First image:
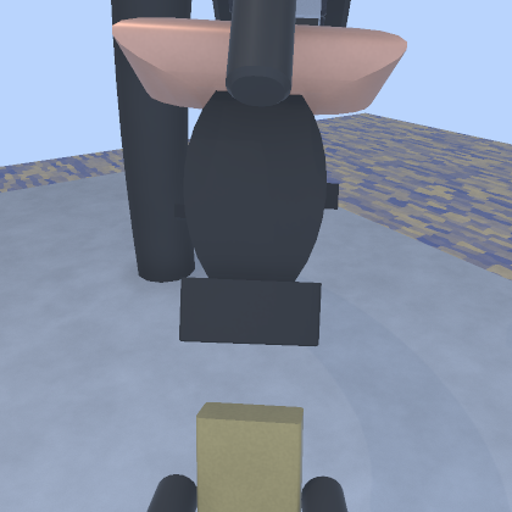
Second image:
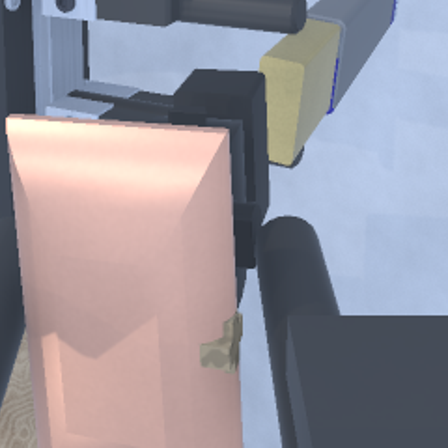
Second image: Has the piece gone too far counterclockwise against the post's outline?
Yes

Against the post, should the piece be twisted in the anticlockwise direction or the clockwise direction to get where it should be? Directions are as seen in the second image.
clockwise

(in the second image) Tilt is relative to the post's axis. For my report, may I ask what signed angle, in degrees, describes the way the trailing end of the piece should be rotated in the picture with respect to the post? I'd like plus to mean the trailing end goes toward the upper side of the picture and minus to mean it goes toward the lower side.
+2°

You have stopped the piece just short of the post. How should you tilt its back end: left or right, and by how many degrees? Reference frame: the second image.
Left, 7°

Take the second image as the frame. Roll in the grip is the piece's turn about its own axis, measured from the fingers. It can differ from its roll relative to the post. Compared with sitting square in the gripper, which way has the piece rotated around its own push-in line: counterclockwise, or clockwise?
It has rotated counterclockwise, by 3 degrees.

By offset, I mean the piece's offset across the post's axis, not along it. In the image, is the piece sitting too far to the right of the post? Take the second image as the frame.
No
